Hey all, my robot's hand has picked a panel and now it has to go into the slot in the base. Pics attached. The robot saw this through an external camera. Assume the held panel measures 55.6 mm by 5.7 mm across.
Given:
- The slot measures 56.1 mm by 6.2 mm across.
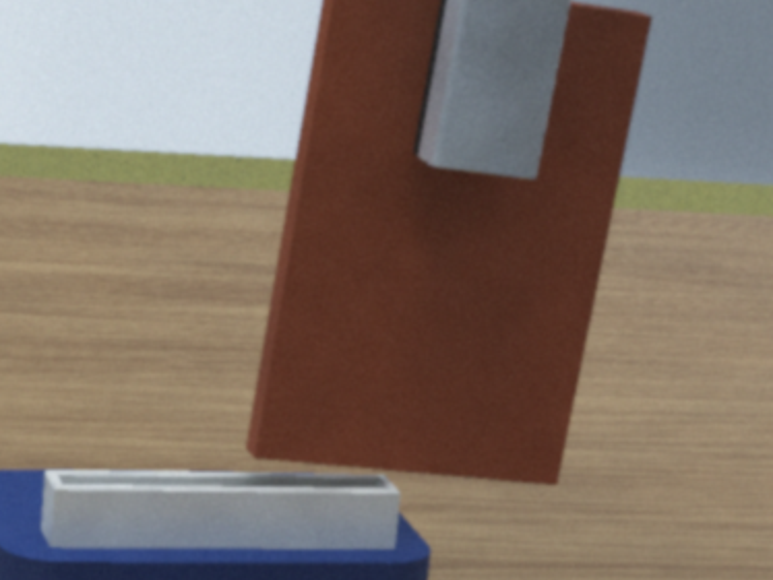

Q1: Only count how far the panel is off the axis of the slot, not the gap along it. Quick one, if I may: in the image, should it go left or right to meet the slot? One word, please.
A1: left

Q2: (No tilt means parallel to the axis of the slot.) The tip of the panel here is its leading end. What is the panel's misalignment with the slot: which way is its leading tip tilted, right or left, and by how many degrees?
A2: Left, 5 degrees

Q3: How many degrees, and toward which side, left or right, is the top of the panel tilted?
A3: 5 degrees, right

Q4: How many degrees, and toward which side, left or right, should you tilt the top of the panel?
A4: 5 degrees, left

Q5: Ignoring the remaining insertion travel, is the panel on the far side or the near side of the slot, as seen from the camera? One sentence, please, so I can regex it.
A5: It is on the far side.

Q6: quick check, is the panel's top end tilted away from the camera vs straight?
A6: yes
